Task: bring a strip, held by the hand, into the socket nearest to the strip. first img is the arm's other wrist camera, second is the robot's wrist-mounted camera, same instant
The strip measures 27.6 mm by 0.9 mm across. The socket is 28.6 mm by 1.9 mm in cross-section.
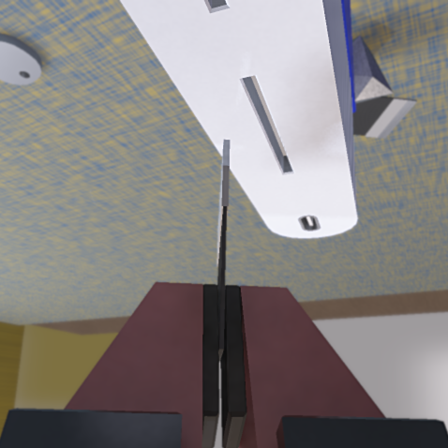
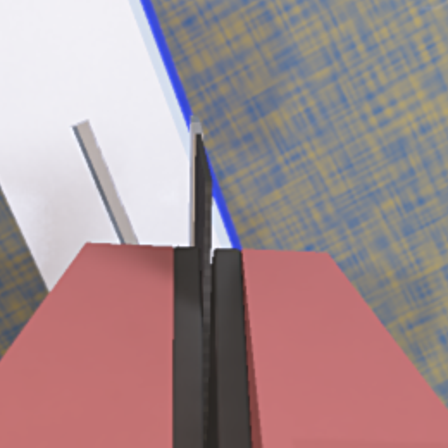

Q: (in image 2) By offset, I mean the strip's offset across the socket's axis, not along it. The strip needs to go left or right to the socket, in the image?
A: Left
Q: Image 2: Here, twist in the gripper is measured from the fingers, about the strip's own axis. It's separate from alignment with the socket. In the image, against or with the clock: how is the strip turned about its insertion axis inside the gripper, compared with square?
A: against the clock
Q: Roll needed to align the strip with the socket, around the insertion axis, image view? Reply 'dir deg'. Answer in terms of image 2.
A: ccw 21
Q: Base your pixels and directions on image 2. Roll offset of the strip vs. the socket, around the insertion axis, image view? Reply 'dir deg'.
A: cw 21
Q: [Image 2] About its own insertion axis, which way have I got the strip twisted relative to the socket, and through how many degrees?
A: Clockwise, through 21 degrees.
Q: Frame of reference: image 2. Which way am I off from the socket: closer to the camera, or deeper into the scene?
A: Closer to the camera.
